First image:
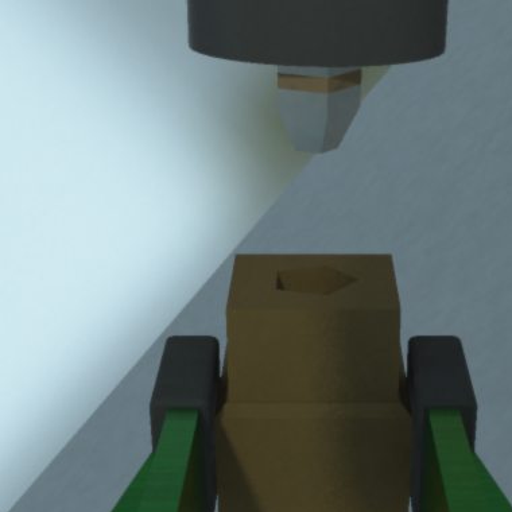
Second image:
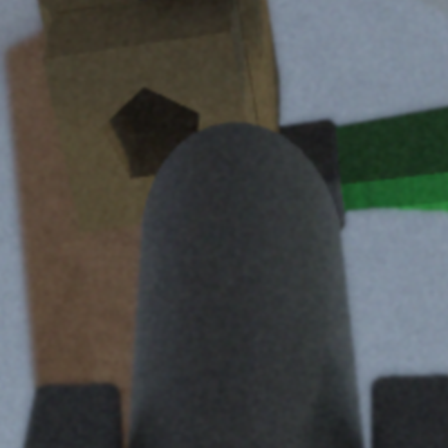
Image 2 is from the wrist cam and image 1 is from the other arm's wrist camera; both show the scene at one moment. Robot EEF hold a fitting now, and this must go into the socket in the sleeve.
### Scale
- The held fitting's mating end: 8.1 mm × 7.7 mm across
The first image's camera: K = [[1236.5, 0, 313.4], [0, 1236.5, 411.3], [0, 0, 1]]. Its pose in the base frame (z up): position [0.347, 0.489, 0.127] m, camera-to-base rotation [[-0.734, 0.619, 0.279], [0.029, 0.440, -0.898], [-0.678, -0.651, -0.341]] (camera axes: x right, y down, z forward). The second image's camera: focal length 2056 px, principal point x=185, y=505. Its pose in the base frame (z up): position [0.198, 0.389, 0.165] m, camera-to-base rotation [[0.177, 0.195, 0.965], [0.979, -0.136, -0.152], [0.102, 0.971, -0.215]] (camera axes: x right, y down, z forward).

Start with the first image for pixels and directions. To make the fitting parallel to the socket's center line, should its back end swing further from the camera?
yes

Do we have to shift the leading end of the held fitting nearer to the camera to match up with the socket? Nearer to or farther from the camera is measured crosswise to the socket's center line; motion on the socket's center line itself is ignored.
no

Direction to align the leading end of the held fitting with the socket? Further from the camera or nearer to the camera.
further

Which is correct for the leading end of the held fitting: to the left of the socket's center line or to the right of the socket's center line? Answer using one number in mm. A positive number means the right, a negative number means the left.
0.2

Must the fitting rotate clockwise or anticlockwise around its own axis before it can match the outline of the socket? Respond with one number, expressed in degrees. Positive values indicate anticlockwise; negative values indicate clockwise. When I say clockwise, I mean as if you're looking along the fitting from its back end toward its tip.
3
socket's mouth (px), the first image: x=313, y=280
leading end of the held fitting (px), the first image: x=315, y=147
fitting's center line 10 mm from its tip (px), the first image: x=316, y=42
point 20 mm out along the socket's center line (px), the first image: x=313, y=95
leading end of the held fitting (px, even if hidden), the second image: x=241, y=204
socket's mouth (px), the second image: x=153, y=135
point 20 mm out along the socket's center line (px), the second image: x=139, y=237
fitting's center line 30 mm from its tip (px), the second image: x=245, y=384
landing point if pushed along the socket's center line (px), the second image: x=245, y=121
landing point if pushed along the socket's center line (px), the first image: x=315, y=309
